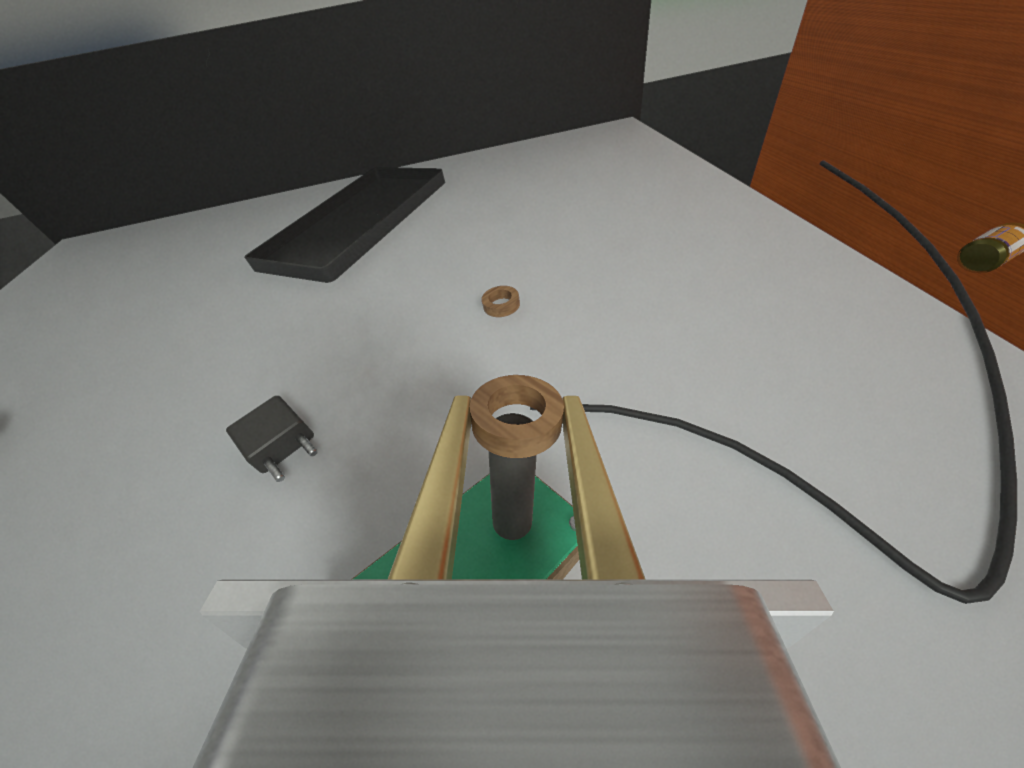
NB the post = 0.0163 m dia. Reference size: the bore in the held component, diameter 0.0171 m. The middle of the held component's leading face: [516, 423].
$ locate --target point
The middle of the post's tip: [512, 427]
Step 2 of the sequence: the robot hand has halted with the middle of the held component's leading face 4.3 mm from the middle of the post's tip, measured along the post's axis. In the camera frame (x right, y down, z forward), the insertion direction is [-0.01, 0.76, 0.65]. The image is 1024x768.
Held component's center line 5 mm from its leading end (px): [516, 411]
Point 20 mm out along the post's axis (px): [513, 379]
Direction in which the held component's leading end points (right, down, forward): [0.00, 0.78, 0.63]
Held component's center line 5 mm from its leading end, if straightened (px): [516, 411]
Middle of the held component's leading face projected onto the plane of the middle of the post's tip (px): [516, 432]

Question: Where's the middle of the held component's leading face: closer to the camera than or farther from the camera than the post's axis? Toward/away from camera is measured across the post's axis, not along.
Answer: Closer
